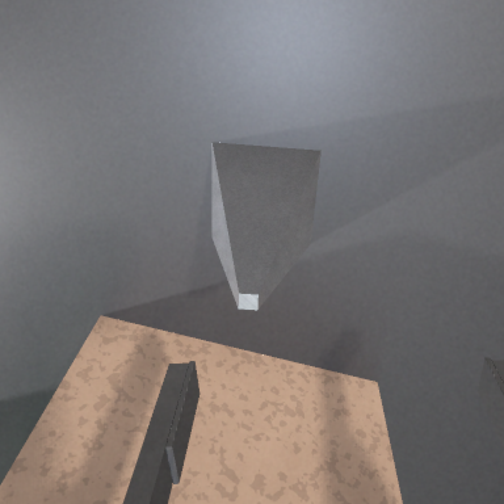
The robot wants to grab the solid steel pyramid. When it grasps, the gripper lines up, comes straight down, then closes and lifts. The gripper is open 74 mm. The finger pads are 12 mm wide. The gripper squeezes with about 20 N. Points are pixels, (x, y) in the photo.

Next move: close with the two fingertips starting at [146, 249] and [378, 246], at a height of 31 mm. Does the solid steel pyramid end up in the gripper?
Yes.
